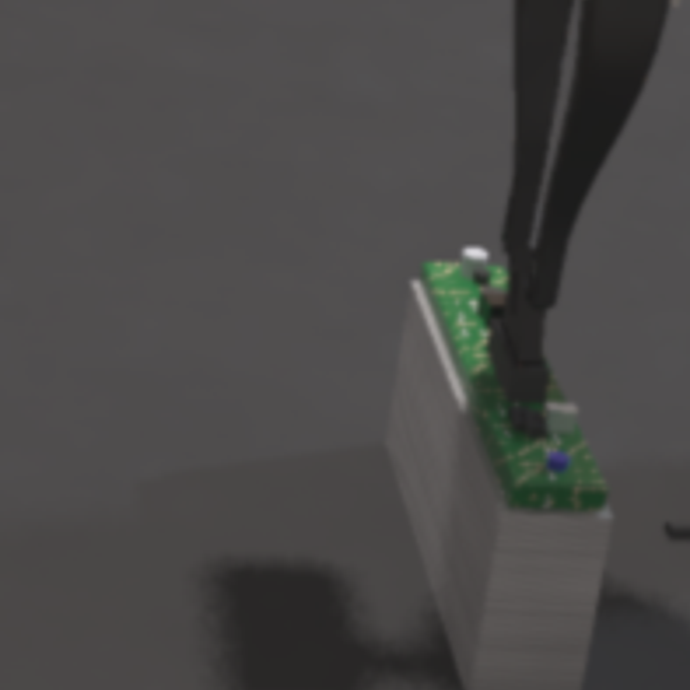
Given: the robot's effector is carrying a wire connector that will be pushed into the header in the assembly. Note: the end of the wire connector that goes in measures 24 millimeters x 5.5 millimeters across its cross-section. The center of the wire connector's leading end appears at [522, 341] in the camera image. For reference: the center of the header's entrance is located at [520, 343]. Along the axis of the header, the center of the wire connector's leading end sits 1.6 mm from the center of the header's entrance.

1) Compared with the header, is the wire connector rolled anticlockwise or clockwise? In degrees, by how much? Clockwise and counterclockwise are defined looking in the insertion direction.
Clockwise, 3°
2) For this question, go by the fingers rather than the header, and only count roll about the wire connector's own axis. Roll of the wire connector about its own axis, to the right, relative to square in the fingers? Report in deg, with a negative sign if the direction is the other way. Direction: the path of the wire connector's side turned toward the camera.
-3
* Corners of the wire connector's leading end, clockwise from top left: [503, 320], [525, 321], [541, 362], [518, 362]
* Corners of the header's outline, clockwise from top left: [498, 321], [521, 322], [542, 366], [518, 365]
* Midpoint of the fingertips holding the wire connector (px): [526, 278]
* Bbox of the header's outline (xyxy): [498, 321, 542, 366]
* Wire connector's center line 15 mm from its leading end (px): [527, 282]
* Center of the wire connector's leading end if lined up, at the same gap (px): [521, 337]
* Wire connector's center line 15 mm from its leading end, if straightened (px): [532, 283]
